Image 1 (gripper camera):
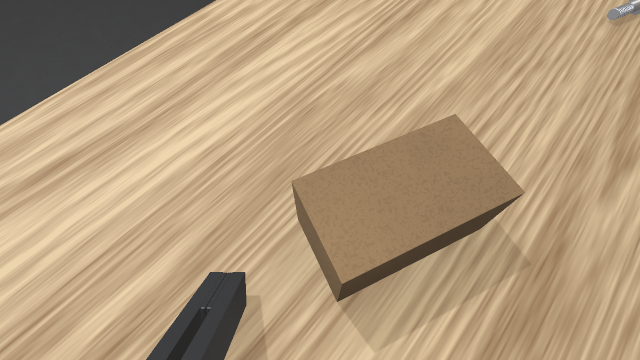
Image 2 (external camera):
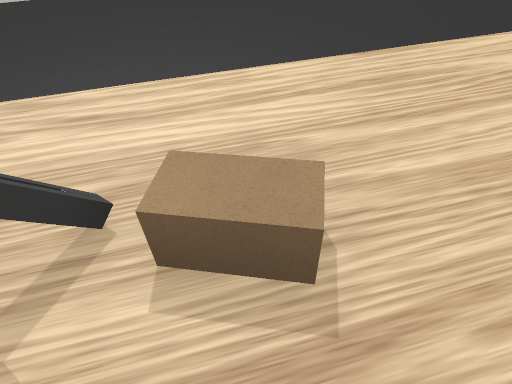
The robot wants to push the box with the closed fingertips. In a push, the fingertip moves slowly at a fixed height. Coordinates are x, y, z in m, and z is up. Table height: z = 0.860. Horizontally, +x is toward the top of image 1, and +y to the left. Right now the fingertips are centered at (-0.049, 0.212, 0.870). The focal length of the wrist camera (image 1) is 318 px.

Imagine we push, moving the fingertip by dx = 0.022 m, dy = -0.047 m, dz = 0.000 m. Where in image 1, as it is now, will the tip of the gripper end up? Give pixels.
(340, 238)

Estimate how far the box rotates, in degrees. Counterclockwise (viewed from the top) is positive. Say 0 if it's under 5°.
0

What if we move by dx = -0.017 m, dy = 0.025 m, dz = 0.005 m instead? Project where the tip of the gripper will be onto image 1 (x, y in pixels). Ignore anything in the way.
(153, 333)

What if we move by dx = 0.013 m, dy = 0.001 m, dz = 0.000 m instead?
(231, 257)

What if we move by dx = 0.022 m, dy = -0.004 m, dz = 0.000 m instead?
(243, 237)

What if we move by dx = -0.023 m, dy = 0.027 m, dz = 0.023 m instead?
(117, 348)

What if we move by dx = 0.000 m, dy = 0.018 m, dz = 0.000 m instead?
(185, 288)
